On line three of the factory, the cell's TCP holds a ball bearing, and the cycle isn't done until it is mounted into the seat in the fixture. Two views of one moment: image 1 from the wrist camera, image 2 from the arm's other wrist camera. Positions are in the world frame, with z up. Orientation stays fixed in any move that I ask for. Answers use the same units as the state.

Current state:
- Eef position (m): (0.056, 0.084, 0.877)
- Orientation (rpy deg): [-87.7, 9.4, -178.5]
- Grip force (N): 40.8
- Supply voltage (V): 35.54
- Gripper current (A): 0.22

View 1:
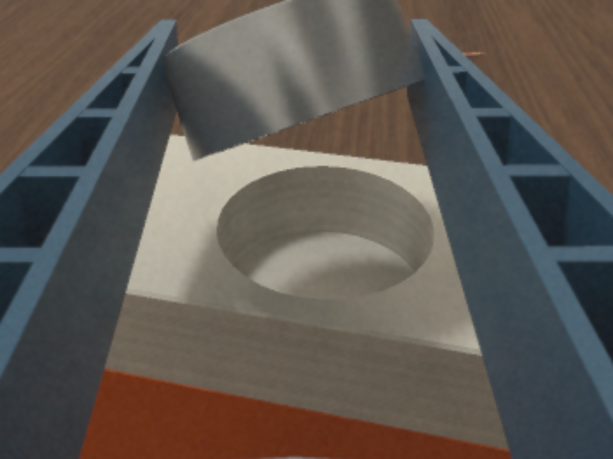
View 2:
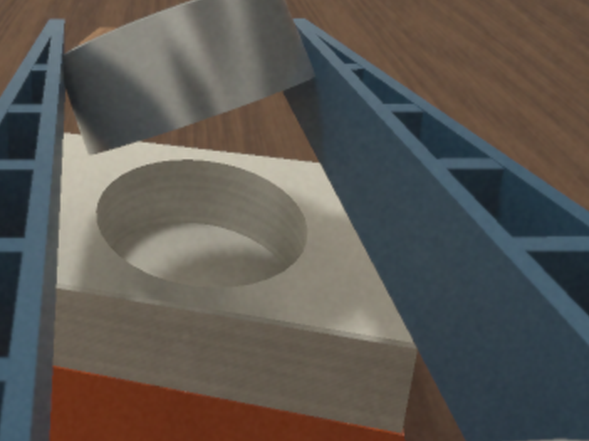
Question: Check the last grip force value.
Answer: 40.8 N
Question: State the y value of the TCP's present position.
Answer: 0.084
